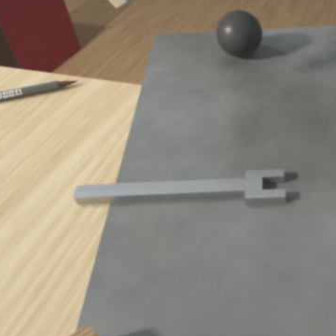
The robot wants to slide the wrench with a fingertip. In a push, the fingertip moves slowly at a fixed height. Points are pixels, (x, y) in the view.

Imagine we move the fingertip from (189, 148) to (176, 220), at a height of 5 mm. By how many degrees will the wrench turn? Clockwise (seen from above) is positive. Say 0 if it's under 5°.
-29
